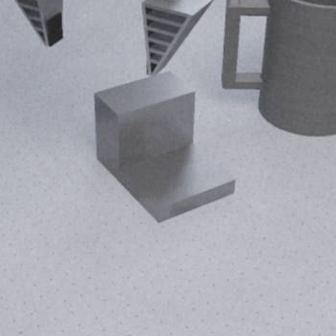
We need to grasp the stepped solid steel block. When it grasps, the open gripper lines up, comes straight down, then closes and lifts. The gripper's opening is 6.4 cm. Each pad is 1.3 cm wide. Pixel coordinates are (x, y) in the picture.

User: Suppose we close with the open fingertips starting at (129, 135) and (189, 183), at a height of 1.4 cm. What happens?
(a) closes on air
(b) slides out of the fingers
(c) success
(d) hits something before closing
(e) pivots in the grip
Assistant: d
